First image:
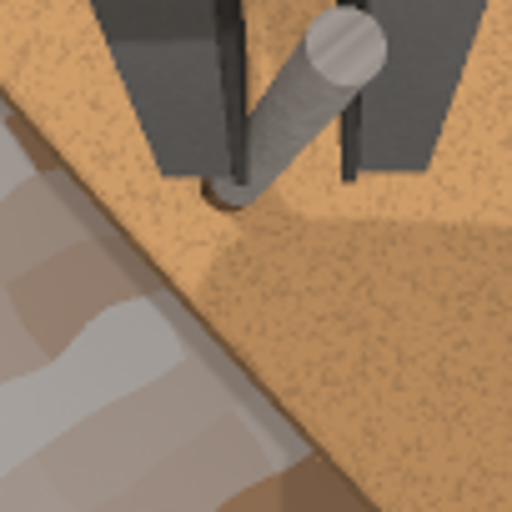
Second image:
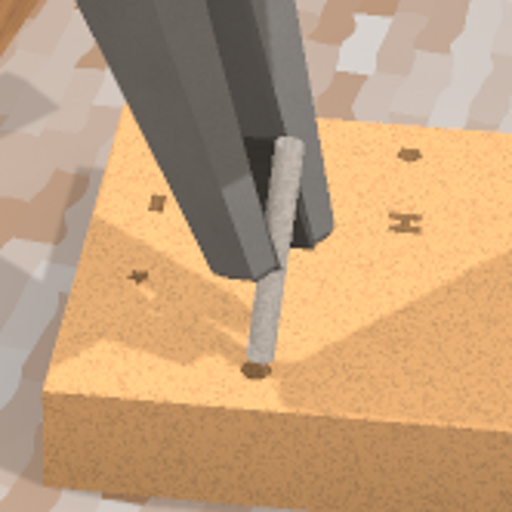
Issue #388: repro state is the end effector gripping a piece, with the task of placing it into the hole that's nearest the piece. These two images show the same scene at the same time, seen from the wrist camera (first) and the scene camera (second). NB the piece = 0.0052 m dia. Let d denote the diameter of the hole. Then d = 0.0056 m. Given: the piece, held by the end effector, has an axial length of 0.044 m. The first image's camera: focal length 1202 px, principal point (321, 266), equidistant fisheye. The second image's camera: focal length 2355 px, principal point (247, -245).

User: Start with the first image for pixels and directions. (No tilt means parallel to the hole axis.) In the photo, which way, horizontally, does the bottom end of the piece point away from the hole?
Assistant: Left

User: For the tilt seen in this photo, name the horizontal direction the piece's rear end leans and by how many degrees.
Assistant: Right, 7°

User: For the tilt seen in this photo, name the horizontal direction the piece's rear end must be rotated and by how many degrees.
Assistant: Left, 7°

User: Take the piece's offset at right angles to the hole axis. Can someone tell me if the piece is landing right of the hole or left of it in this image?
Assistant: It's landing right of it.

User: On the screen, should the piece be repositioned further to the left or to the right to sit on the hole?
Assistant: It should be repositioned further to the left.

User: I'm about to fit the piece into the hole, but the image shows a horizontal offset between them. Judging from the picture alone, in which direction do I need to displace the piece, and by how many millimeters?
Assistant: Left, 1.0 mm.
